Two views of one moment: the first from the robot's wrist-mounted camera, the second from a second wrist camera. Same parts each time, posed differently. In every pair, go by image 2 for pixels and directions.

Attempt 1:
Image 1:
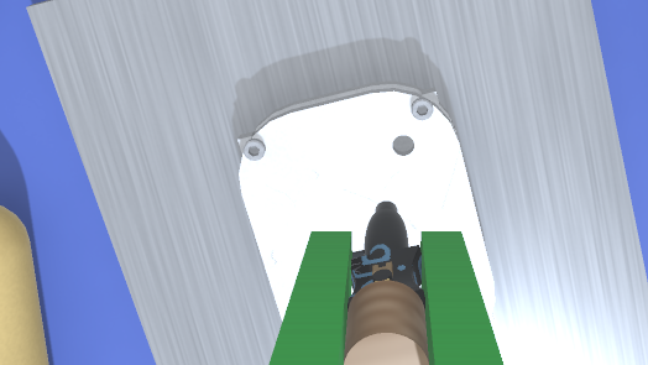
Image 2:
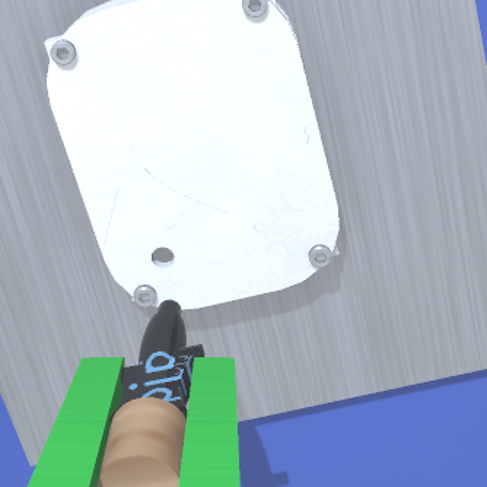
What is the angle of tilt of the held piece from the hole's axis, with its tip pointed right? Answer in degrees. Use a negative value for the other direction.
0

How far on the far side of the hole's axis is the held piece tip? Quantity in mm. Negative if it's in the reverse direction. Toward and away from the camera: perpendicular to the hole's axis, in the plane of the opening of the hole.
-3
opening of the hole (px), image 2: (162, 257)
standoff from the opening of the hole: 23 mm

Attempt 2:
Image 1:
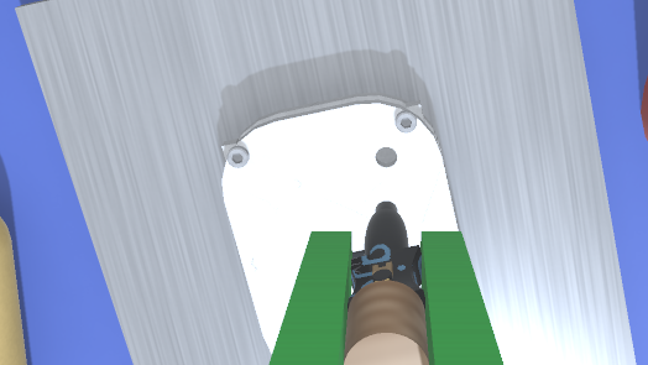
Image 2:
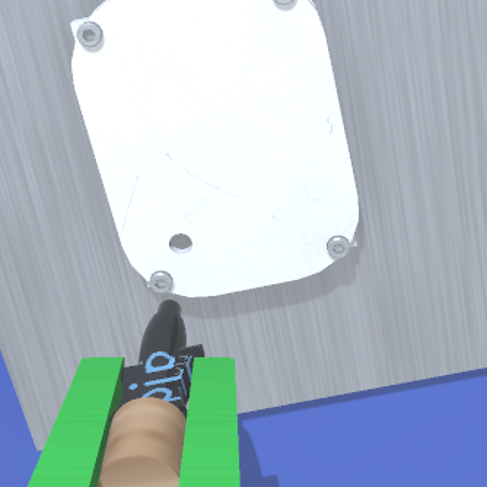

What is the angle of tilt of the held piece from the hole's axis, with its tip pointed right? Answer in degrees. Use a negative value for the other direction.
0

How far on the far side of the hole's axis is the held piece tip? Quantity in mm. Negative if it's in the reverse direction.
0
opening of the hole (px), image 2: (180, 244)
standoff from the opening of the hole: 24 mm

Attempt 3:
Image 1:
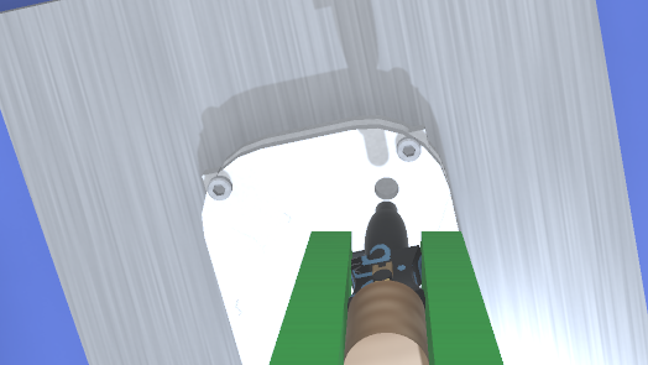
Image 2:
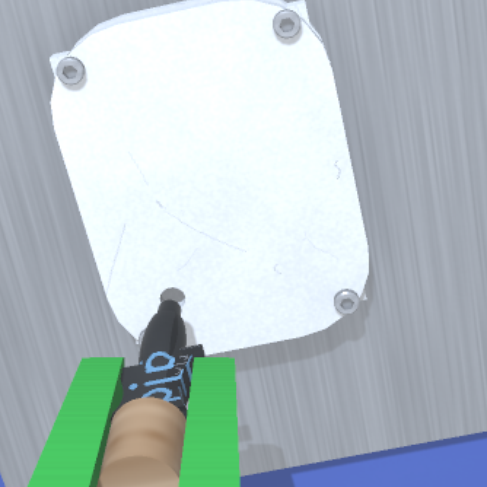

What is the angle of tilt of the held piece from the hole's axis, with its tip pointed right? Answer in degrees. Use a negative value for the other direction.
0

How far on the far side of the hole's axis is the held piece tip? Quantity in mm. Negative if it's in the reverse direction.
-1
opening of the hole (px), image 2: (172, 298)
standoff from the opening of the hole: 6 mm

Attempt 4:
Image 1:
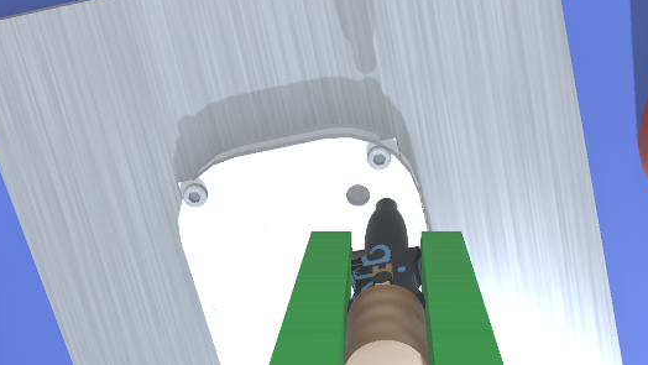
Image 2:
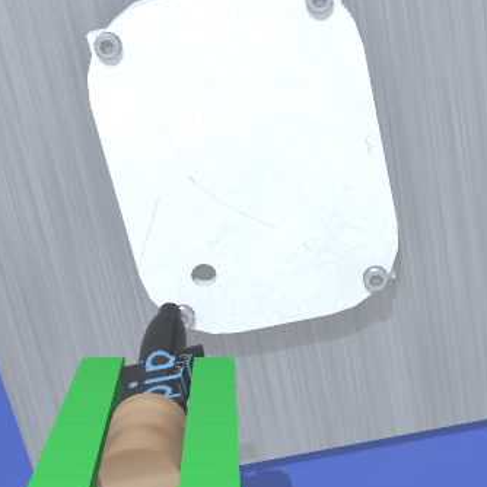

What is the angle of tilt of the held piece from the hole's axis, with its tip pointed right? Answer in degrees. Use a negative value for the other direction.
0

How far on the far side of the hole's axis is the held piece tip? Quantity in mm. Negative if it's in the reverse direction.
3
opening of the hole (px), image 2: (203, 275)
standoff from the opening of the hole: 9 mm
